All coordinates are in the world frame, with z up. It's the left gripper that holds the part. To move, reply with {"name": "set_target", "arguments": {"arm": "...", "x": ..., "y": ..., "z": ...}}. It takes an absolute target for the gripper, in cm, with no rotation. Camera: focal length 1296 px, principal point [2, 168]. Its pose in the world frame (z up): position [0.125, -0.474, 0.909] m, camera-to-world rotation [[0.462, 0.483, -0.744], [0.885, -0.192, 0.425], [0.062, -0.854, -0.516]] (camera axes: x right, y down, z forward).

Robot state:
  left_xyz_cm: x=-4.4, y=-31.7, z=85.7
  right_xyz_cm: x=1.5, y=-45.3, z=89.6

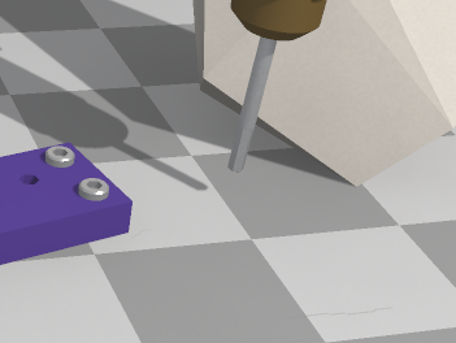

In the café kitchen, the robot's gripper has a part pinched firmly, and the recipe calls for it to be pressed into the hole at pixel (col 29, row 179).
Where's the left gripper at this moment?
x=-4.4, y=-31.7, z=85.7
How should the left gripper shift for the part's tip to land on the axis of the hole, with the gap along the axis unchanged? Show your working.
Now at x=-4.4, y=-31.7, z=85.7
Move by x=-1.2, y=-4.1, z=0.0
x: -4.4 - 1.2 = -5.6
y: -31.7 - 4.1 = -35.8
z: 85.7 + 0.0 = 85.7
=> {"name": "set_target", "arguments": {"arm": "left", "x": -5.6, "y": -35.8, "z": 85.7}}
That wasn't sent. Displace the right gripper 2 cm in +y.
{"name": "set_target", "arguments": {"arm": "right", "x": 1.5, "y": -43.3, "z": 89.6}}
